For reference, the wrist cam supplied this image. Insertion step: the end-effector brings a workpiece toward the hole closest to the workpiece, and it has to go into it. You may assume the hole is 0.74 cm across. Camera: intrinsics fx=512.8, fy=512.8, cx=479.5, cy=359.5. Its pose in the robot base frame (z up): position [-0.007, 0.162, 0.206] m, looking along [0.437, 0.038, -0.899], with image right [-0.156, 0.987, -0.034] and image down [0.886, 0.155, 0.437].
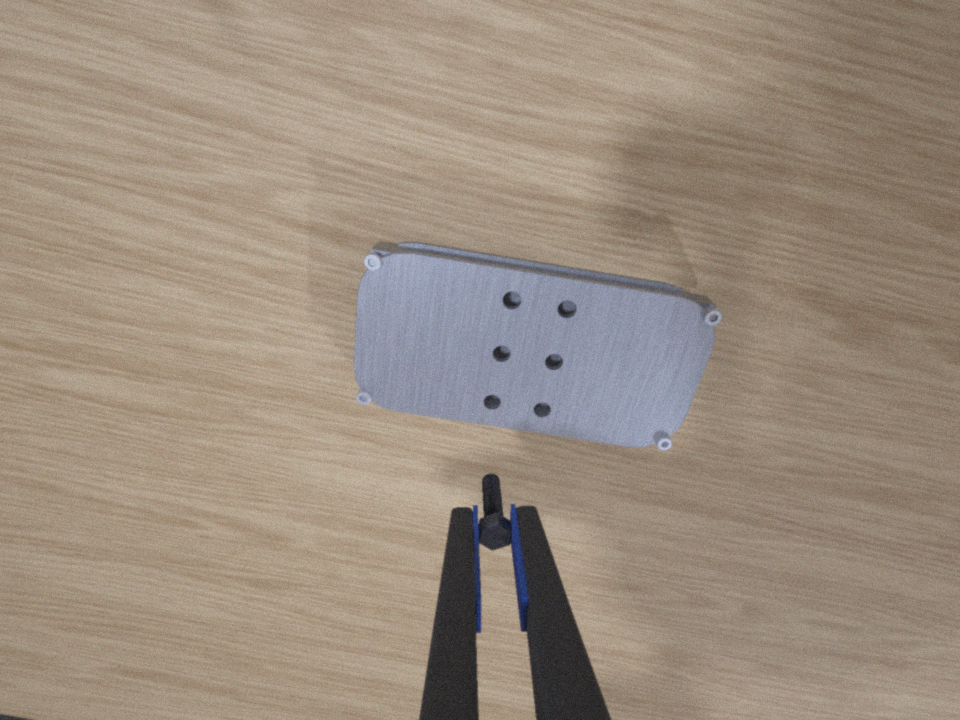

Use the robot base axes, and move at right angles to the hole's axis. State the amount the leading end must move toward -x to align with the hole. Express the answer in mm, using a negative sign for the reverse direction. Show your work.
Move to the right ≈ -0.2 mm, along [-0.15, 0.99, 0.00]
Move further from the camera ≈ 3.5 mm, along [0.99, 0.15, 0.00]
x: -0.2 × -0.15 + 3.5 × 0.99 = 3.5 mm
Final answer: -3.5
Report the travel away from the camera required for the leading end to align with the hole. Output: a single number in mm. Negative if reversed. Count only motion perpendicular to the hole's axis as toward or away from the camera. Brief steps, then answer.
Leading end at (490, 480), hole at (492, 402)
Gap along the axis ≈ 55.5 mm
Pushed straight in, it lands at (492, 395)
Its miss has a component of 7.3 px nearer to the camera
Scale that way ≈ 2.05 px/mm
Offset = 7.3 / 2.05 = 3.6 mm
Final answer: 3.6
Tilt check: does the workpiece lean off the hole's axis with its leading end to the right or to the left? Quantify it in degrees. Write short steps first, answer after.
Leading end at (490, 480)
20 mm back along its center line: (494, 523)
If it were straight, that would be at (489, 525)
The difference has a component of 4.4 px to the right
At about 3.46 px/mm, that's 4.4 / 3.46 = 1.3 mm
Its back end leans asin(1.3 / 20) = 4° that way, so its leading end points to the left
Final answer: Left, 4°
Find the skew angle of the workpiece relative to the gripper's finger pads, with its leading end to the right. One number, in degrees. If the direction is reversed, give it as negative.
0
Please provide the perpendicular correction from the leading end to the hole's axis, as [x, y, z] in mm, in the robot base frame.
[3.5, 0.4, 0.0]
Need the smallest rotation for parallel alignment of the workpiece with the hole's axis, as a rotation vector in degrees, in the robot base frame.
[3, 2, 0]
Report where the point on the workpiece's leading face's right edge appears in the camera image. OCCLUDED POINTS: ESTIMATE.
(499, 480)
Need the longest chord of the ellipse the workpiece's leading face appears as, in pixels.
18 px
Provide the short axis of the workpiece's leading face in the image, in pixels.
14 px
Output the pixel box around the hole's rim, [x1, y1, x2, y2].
[483, 394, 500, 409]
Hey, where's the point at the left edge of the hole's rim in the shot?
(483, 402)
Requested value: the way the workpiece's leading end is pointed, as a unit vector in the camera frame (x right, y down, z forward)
[-0.03, -0.41, 0.91]
